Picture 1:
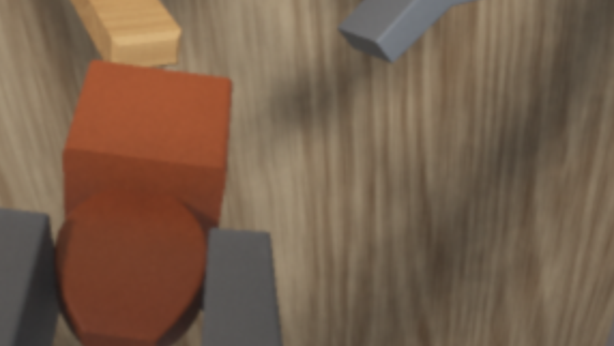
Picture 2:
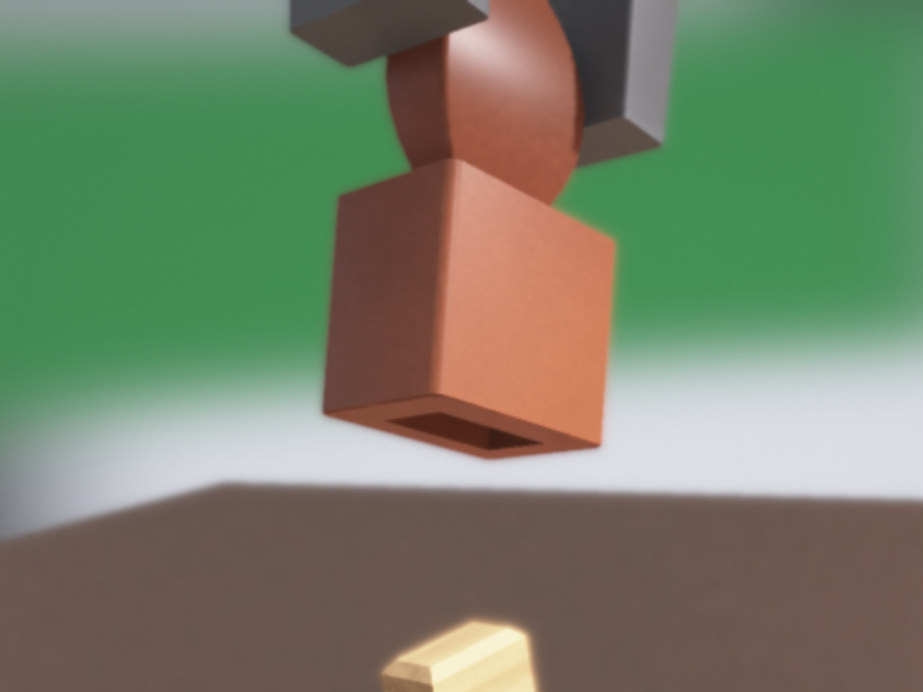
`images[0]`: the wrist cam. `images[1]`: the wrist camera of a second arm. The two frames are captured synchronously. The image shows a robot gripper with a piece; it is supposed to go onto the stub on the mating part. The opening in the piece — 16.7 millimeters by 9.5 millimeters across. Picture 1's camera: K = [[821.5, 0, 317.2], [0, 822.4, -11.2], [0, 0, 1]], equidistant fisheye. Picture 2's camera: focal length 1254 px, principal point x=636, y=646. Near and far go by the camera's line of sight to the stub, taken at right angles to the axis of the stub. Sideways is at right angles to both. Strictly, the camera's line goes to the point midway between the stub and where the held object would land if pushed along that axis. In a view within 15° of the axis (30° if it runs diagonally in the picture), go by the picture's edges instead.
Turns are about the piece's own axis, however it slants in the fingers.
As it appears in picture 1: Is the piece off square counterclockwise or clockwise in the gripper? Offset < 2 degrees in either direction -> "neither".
clockwise
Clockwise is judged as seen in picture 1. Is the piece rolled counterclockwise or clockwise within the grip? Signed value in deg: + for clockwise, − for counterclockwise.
4
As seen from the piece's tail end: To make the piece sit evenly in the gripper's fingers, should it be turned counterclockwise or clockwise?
counterclockwise
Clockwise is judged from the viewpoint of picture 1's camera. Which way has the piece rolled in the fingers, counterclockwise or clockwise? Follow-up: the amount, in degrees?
clockwise, 4 degrees
